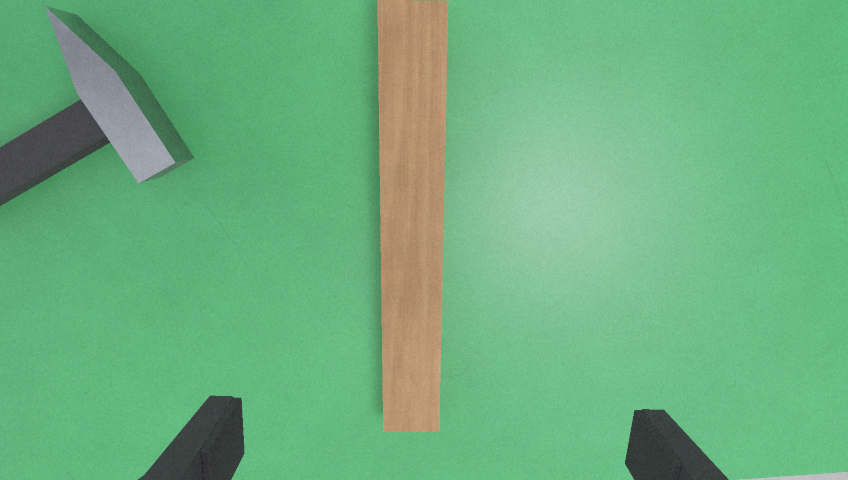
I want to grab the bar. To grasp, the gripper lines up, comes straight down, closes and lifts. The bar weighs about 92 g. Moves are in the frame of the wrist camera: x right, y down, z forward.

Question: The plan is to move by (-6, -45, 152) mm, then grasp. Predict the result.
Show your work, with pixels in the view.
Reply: Open fingertips: (329, 250) and (512, 257)
Their height above the table: 11 mm
Way in: clear.
The fingers overlap it by 6 mm from their tips.
Width at the pads: 35 mm
Once gripped, the pads press on it head-on.
Weight: about 92 g
Center of mass: (412, 237), 10 mm horizontally from the middle of where it's gripped
The pads can hold that.
Answer: It's held firmly, and lifts cleanly.
